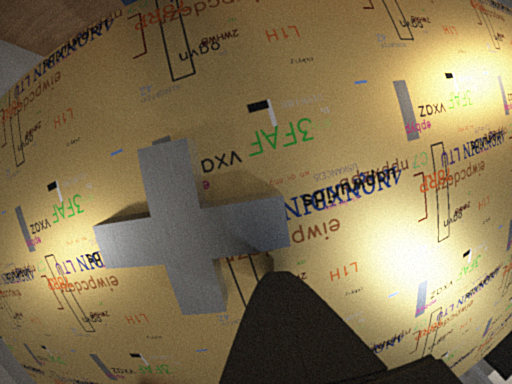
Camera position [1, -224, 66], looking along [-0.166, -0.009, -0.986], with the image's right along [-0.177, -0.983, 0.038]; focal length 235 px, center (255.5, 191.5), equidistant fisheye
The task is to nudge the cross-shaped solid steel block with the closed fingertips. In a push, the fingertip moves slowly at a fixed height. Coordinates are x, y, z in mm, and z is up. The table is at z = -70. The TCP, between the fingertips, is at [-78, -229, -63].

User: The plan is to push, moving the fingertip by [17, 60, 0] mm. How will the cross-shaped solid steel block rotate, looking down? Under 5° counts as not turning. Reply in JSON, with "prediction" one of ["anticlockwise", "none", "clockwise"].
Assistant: {"prediction": "clockwise"}
